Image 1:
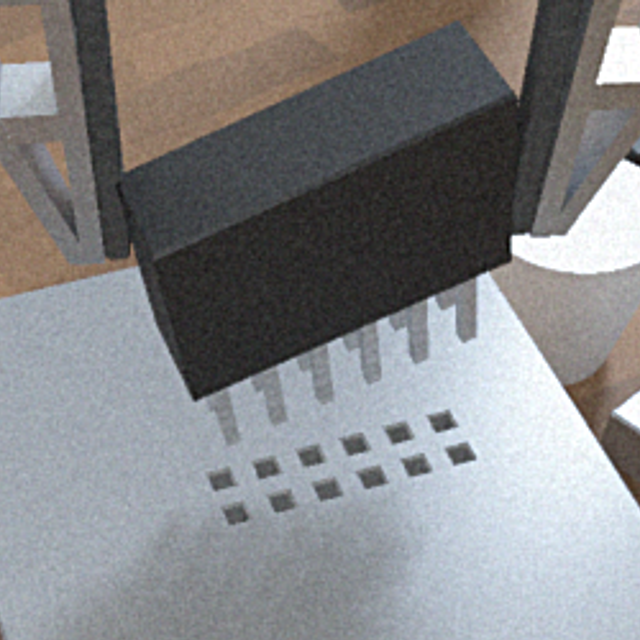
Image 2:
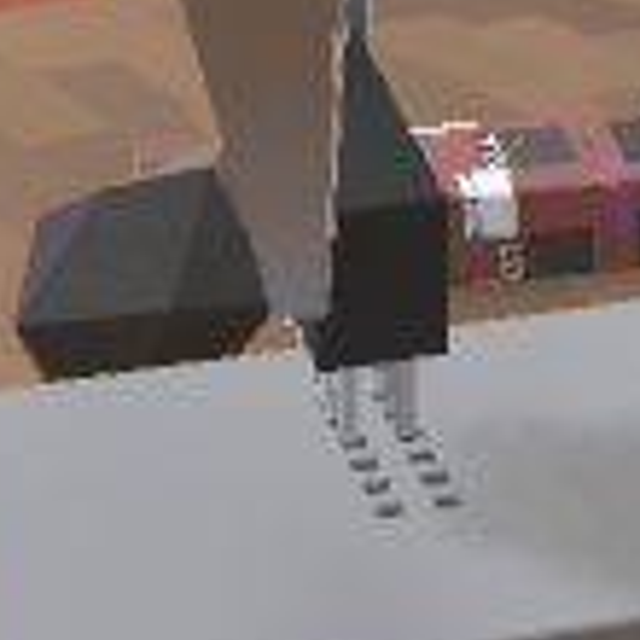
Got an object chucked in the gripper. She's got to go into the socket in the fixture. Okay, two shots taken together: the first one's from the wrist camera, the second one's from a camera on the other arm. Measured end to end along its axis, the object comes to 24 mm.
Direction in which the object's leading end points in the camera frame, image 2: [-0.01, 0.91, 0.42]
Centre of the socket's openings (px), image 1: (341, 466)
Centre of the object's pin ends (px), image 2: (343, 357)
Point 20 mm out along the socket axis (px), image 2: (375, 236)

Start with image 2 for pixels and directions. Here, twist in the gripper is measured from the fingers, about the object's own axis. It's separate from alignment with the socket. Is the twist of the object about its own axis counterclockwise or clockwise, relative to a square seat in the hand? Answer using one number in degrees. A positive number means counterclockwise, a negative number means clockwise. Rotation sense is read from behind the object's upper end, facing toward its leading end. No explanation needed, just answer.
16.7
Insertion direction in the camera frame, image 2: [0.05, 0.97, 0.25]
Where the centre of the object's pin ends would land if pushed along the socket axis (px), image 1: (333, 442)

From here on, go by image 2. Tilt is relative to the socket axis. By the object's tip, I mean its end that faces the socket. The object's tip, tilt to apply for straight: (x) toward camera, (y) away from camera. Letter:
x

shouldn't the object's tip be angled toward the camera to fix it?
yes
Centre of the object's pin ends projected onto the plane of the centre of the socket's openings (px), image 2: (349, 453)

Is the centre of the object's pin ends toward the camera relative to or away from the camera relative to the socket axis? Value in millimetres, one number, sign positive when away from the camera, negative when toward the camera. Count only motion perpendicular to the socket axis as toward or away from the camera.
0
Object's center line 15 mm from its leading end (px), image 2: (339, 209)
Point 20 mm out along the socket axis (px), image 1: (355, 293)
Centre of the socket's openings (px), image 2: (389, 449)

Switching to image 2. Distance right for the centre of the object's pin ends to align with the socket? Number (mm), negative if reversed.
4

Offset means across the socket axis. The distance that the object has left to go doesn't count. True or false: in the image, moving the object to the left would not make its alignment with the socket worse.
False

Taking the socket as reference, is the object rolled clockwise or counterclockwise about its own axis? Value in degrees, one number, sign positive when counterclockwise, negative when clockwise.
1.4

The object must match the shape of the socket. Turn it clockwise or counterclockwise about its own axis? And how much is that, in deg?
Clockwise, 1.4°
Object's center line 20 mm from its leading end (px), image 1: (313, 182)
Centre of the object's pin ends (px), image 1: (338, 370)

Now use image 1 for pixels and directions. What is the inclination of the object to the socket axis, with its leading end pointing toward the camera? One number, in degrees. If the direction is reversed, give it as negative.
-4.7

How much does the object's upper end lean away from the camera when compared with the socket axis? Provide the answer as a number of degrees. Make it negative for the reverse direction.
-4.7

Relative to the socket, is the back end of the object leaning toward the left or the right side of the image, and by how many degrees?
Toward the left side, 9.5 degrees

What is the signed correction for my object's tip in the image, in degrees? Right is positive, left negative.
-9.5°
